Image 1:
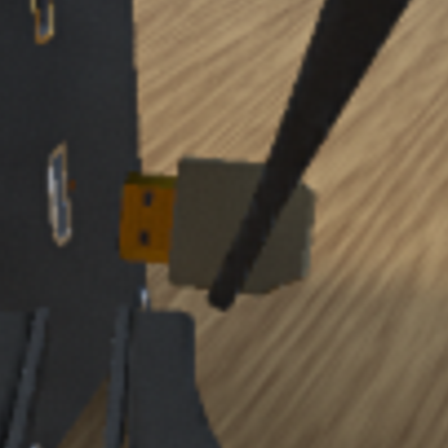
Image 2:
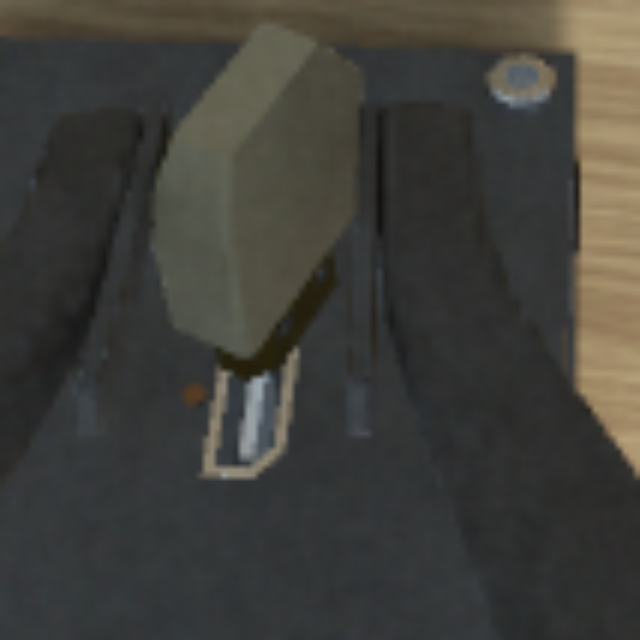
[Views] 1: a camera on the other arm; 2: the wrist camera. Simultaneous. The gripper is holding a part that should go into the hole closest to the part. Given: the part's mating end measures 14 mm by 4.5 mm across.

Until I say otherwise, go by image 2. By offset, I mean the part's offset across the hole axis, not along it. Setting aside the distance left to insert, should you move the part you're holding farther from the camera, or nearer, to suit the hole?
Farther

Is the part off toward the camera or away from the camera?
toward the camera

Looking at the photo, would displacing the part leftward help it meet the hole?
Yes

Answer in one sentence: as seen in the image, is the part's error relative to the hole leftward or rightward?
Its error is rightward.

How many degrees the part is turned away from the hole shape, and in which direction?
24° clockwise

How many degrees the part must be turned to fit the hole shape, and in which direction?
24° counterclockwise
